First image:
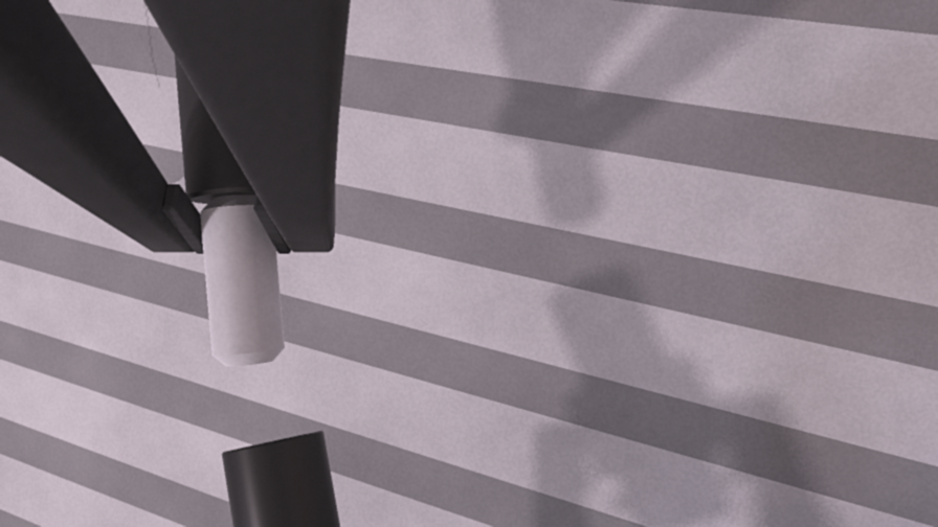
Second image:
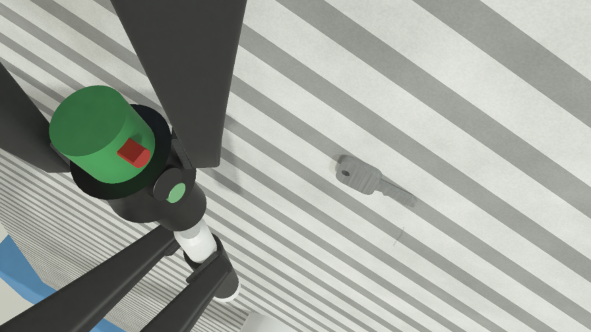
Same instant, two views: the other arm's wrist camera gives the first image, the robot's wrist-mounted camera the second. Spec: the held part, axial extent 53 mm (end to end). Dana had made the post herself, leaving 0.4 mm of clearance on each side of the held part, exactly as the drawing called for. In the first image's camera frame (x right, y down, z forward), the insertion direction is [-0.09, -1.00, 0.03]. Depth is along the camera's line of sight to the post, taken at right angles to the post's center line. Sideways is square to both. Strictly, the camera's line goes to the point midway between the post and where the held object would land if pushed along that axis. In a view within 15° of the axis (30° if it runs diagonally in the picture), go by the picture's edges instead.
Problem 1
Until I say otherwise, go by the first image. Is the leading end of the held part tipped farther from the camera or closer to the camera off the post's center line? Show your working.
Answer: Leading end at (273, 440)
10 mm back along its center line: (283, 504)
If it were straight, that would be at (278, 503)
The difference has a component of 2.3 px closer to the camera
At about 1.5 px/mm, that's 2.3 / 1.5 = 1.5 mm
Its rear end leans asin(1.5 / 10) = 9° that way, so its leading end points farther from the camera
Answer: farther
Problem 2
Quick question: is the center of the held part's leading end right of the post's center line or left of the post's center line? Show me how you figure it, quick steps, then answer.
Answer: Leading end at (273, 440), post at (249, 363)
Gap along the axis ≈ 12.8 mm
Pushed straight on, it lands at (266, 361)
Its miss has a component of 16.7 px right
Scale that way ≈ 6.56 px/mm
Offset = 16.7 / 6.56 = 2.5 mm
Answer: right
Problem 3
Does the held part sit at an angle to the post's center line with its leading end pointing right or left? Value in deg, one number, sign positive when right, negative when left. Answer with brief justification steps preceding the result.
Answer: Leading end at (273, 440)
10 mm back along its center line: (283, 504)
If it were straight, that would be at (278, 503)
The difference has a component of 5.1 px right
At about 6.57 px/mm, that's 5.1 / 6.57 = 0.8 mm
Its rear end leans asin(0.8 / 10) = 5° that way, so its leading end points left
Answer: -5
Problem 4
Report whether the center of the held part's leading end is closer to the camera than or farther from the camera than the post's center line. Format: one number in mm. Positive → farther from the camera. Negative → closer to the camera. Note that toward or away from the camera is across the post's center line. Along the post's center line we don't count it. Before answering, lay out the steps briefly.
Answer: The first image: leading end at (273, 440), post at (249, 363)
The second image: leading end at (181, 207), post at (189, 228)
Let g be the gap along the axis, d the offset away from the first image's camera, and s the offset to the right in the first image
s ≈ 2.5 mm
In the first image it looks 12.7 mm out along the axis: 1.0 g - 0.06 d = 12.7
In the second image it looks 1.4 mm across the axis (right is positive): 0.99 d + 0.14 s = 1.4
Solving: g = 12.8 mm, d = 1.1 mm
Answer: +1.1
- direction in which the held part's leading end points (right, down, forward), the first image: [-0.21, -0.97, 0.15]
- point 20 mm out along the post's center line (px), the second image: (176, 207)
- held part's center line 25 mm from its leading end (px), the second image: (146, 174)
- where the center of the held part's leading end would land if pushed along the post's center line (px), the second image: (189, 220)
